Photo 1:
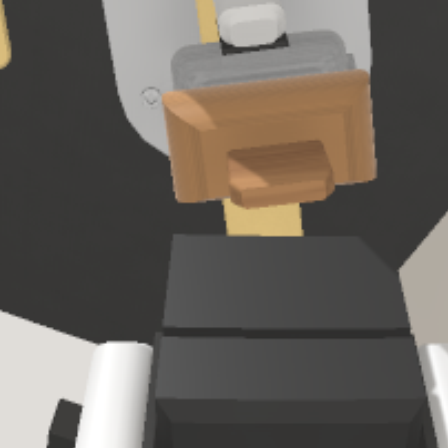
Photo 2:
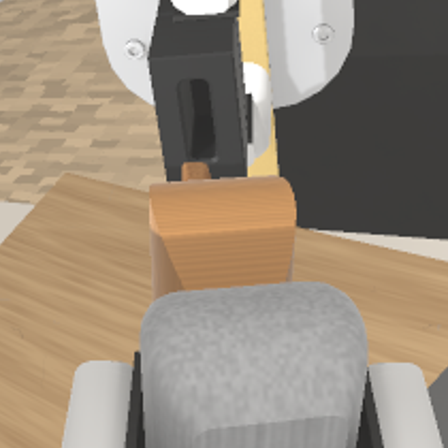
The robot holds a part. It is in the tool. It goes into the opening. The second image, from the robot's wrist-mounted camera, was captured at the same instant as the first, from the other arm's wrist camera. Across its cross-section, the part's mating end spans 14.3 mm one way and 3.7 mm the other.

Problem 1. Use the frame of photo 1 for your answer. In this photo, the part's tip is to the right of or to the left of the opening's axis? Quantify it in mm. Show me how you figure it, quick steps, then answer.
Tip at (283, 194), opening at (280, 283)
Gap along the axis ≈ 19.5 mm
Pushed straight in, it lands at (289, 281)
Its miss has a component of 9.3 px to the right
Scale that way ≈ 8.62 px/mm
Offset = 9.3 / 8.62 = 1.1 mm
Final answer: Right, 1.1 mm
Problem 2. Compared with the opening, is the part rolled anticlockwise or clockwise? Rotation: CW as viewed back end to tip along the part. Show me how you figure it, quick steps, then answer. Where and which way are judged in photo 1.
Across its tip, its midline runs from (241, 199) to (325, 189)
Matched to the opening, that would run from (241, 194) to (325, 194)
So it's rolled about 7° clockwise
Final answer: Clockwise
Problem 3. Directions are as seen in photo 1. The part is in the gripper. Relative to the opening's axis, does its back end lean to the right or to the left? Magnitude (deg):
Left, 3°
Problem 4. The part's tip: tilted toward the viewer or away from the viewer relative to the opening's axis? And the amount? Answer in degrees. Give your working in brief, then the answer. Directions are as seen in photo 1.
Tip at (283, 194)
50 mm back along its center line: (262, 96)
If it were straight, that would be at (274, 49)
The difference has a component of 44.6 px away from the viewer
At about 5.08 px/mm, that's 44.6 / 5.08 = 8.8 mm
Its back end leans asin(8.8 / 50) = 10° that way, so its tip points toward the viewer
Final answer: Toward, 10°
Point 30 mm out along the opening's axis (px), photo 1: (274, 157)
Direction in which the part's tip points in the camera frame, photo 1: [0.06, 0.27, -0.96]
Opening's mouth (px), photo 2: (198, 122)
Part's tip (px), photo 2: (192, 195)
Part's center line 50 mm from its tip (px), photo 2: (253, 440)
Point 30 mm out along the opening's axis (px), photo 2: (189, 232)
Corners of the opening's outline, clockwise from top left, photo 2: (178, 82), (207, 79), (217, 160), (190, 162)
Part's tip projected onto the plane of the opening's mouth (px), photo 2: (198, 127)
